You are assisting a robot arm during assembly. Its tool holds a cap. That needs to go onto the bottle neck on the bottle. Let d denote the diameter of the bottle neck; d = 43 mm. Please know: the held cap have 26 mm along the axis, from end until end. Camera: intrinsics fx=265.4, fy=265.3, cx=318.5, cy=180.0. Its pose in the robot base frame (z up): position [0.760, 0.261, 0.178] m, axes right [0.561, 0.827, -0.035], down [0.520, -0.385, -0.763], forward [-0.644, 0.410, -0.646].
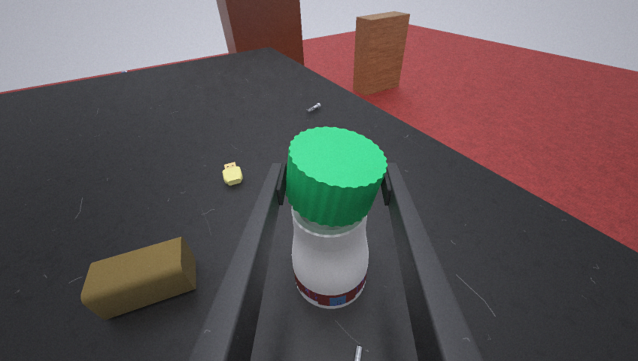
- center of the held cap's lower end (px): (329, 191)
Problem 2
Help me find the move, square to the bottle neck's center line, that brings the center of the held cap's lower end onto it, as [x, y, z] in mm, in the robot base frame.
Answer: [1.4, -1.0, 0.0]
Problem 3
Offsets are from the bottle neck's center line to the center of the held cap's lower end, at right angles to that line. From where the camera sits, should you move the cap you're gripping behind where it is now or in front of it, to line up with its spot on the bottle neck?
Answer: In front
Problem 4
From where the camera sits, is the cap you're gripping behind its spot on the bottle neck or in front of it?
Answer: Behind
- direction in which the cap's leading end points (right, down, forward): [-0.15, 0.73, 0.66]
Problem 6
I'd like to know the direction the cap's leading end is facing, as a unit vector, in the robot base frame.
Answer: [-0.13, -0.13, -0.98]
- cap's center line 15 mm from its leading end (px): (334, 171)
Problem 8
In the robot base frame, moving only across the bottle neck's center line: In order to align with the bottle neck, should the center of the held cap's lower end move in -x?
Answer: no
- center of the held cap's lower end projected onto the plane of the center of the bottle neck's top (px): (329, 203)
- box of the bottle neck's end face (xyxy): [292, 181, 366, 234]
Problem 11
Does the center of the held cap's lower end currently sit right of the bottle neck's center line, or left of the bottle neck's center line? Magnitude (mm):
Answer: 0.1 mm right
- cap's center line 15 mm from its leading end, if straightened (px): (328, 170)
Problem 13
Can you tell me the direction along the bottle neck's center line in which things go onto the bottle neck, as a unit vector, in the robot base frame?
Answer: [0.00, 0.00, -1.00]
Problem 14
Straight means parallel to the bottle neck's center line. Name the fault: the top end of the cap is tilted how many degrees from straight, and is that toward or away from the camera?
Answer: 2 degrees toward the camera
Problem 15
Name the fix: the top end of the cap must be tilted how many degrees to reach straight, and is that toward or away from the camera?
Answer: 2 degrees away from the camera
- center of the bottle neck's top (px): (329, 205)
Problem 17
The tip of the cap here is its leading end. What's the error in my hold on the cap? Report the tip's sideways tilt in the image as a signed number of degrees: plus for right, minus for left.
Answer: -10°
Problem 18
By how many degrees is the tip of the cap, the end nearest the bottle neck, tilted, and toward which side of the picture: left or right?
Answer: 10° to the left
